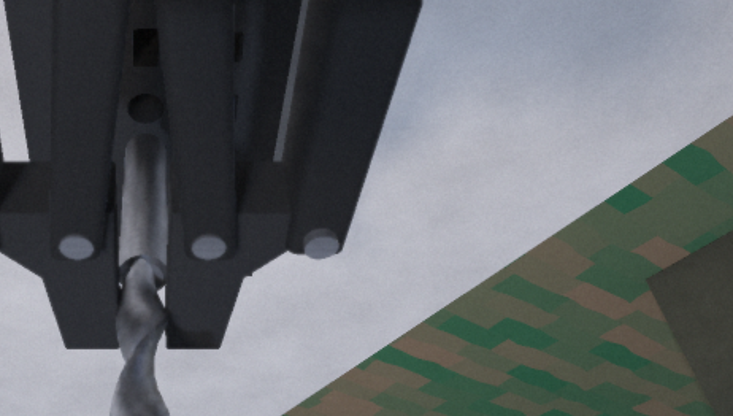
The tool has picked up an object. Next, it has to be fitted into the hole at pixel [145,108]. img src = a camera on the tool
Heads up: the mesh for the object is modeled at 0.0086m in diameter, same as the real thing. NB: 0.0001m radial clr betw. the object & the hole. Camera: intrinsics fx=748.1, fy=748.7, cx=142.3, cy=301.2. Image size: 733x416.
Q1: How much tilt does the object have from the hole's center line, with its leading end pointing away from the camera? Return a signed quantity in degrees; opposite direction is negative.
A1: 12.3
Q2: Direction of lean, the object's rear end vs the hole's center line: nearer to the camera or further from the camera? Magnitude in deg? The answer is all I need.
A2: Nearer, 12.3 deg
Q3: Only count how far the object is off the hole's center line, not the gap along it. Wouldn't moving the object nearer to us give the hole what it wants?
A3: No
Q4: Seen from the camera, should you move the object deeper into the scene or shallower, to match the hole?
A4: Deeper
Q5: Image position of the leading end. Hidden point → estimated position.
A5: (145, 149)
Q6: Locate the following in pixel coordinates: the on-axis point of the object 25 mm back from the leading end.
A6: (144, 215)
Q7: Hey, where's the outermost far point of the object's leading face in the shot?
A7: (145, 164)
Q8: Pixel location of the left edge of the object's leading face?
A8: (129, 149)
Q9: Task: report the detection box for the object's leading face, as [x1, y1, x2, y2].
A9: [129, 135, 161, 163]
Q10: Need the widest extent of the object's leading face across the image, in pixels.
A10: 32 px
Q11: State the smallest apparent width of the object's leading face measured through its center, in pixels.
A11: 29 px
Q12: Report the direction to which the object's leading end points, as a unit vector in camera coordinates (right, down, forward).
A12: [0.01, -0.65, 0.76]
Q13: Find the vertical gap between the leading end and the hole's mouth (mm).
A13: 23 mm
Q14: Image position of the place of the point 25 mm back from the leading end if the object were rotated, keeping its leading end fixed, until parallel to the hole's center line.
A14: (145, 237)
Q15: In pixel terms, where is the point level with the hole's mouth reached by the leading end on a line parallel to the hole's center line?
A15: (145, 81)
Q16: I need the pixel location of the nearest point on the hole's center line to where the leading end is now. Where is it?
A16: (145, 176)
